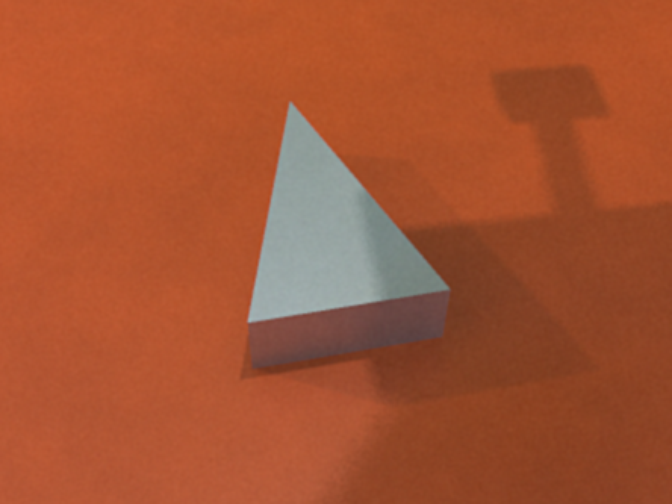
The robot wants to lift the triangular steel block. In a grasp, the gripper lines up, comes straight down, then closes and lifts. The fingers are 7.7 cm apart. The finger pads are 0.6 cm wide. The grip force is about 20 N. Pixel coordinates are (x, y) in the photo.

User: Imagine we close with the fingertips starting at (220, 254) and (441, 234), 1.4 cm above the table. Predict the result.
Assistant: It's held firmly, and lifts cleanly.
